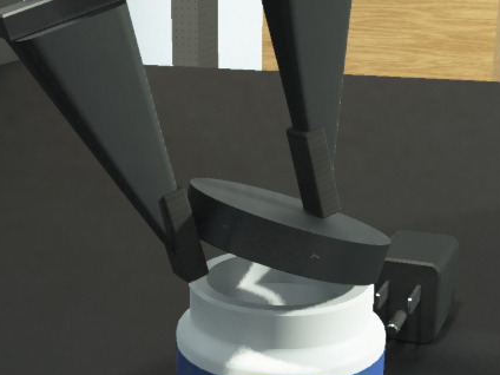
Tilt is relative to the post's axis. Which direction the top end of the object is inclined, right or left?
It is inclined to the right.
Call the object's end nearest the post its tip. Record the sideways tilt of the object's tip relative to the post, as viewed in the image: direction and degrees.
Left, 16°
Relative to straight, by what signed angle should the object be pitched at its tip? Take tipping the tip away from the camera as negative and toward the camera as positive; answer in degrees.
-9°
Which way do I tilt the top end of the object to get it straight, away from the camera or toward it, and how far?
Toward the camera, 9 degrees
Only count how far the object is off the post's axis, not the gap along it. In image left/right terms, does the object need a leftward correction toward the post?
No
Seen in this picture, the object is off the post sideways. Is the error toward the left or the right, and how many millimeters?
Toward the left, 1.0 mm
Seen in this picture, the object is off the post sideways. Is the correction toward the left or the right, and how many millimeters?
Toward the right, 1.0 mm
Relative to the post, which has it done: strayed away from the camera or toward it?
toward
